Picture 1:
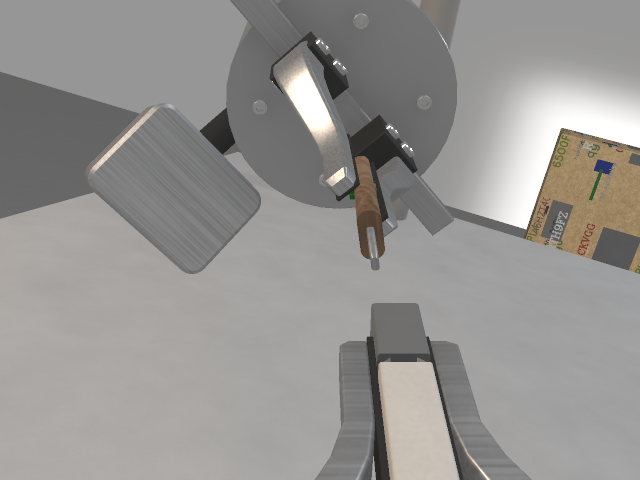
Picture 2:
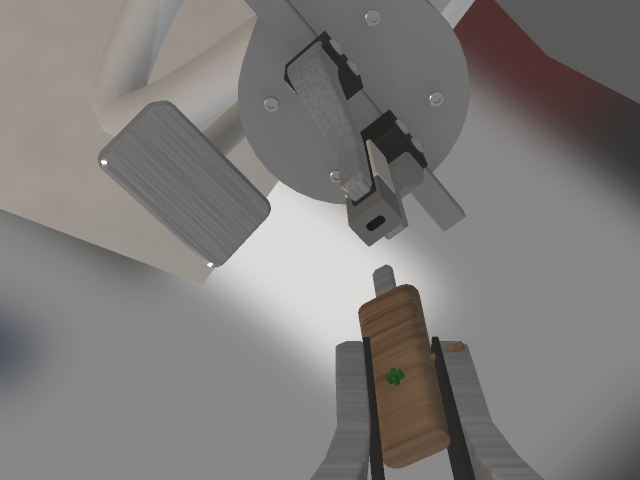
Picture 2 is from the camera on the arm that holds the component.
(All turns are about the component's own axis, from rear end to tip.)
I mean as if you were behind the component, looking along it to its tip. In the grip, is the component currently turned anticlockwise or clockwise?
Anticlockwise
